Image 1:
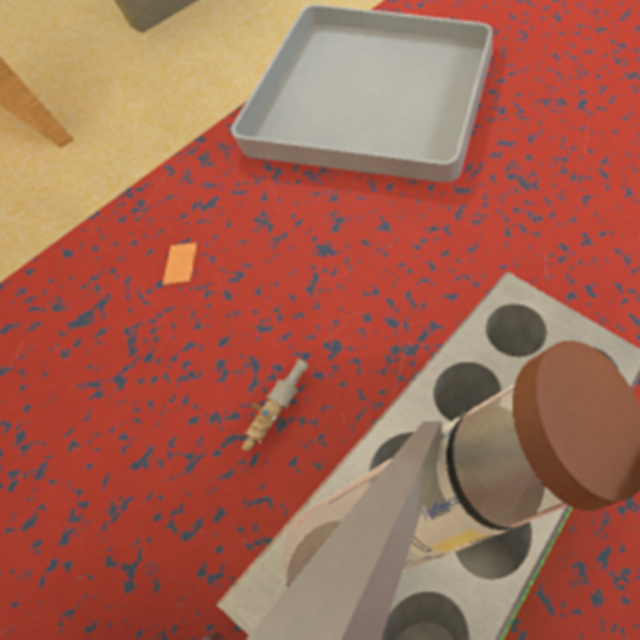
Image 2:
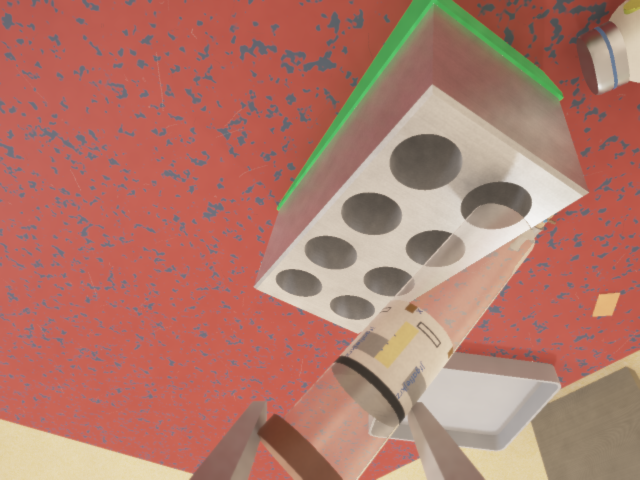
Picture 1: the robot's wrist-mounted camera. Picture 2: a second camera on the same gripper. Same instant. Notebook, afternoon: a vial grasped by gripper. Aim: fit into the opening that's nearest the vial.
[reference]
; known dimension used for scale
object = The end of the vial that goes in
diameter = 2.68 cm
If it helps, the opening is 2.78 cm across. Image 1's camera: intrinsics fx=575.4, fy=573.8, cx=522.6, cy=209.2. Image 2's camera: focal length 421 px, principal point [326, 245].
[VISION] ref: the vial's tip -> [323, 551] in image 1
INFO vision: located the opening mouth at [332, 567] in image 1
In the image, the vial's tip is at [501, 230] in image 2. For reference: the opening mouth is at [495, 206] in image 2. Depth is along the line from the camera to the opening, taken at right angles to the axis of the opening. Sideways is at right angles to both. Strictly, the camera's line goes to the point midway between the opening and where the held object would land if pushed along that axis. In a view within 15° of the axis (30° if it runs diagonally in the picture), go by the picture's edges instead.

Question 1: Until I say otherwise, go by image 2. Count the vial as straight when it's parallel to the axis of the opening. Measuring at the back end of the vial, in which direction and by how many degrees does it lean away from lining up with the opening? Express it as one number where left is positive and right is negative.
+31°

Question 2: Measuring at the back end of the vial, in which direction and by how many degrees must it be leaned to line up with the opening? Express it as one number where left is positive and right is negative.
-31°

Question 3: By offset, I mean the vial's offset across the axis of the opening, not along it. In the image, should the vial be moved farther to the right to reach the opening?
No

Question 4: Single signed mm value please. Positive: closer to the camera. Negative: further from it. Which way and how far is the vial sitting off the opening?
-2.2

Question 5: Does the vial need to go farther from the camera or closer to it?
Closer to the camera, by 2.2 mm.
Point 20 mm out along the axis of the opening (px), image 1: [326, 550]
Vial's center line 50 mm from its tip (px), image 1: [411, 507]
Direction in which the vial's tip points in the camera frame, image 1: [-0.65, 0.55, 0.53]
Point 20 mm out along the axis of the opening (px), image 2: [499, 243]
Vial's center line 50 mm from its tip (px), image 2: [431, 313]
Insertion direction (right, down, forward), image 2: [0.17, -0.76, 0.62]
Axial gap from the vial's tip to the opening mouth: 11.3 mm
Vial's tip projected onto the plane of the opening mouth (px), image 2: [499, 210]
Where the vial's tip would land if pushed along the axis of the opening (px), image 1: [327, 561]
